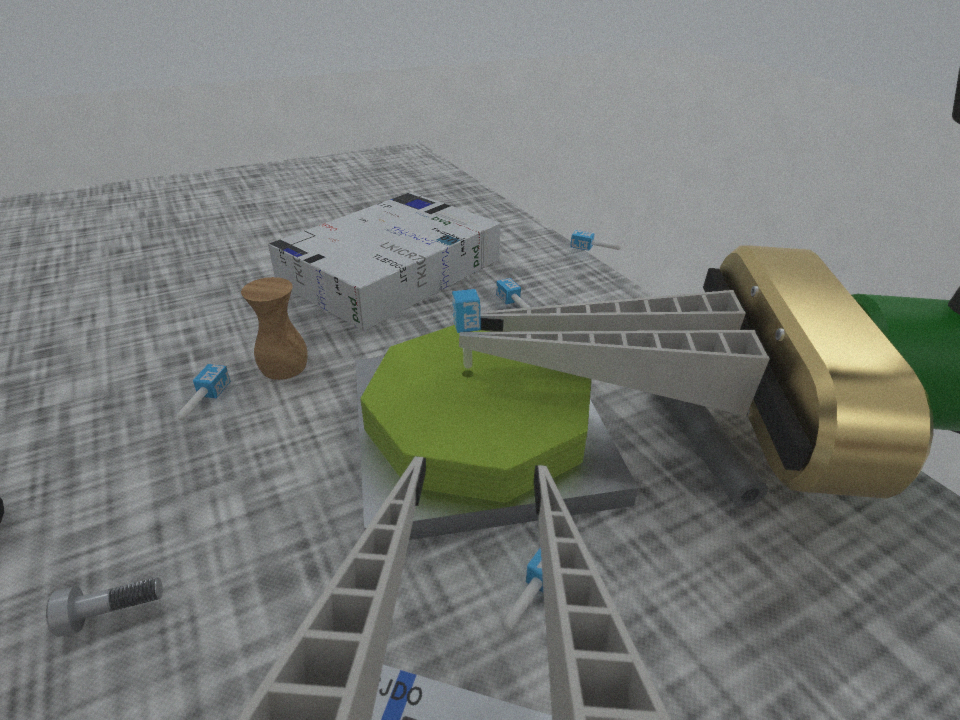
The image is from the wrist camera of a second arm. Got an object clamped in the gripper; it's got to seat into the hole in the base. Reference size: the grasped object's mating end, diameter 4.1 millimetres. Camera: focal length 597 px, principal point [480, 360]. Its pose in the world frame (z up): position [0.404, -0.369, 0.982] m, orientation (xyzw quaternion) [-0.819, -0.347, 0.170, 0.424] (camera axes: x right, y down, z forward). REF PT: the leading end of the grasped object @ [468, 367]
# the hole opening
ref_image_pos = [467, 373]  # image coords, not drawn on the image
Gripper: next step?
It's lined up and straight, so slide it straight in.

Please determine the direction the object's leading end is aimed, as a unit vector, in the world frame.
[0.04, 0.00, -1.00]

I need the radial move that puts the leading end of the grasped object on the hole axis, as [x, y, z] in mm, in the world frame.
[0.0, -0.1, 0.0]

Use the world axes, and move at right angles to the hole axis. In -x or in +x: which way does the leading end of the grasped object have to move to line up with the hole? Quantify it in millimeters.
0 mm

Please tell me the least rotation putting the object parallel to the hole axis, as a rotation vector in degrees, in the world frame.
[0, 2, 0]

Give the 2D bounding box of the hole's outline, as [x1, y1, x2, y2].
[462, 370, 473, 377]

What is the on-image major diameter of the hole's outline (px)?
12 px

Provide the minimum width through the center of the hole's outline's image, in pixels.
7 px

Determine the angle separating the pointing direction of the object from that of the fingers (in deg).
93°

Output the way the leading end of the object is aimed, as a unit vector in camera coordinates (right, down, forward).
[0.01, 0.83, 0.56]

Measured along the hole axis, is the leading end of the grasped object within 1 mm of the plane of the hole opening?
no

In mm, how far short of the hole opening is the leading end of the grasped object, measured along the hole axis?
4 mm

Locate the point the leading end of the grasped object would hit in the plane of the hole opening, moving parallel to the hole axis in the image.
[468, 373]

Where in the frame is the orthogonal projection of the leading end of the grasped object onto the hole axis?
[468, 367]
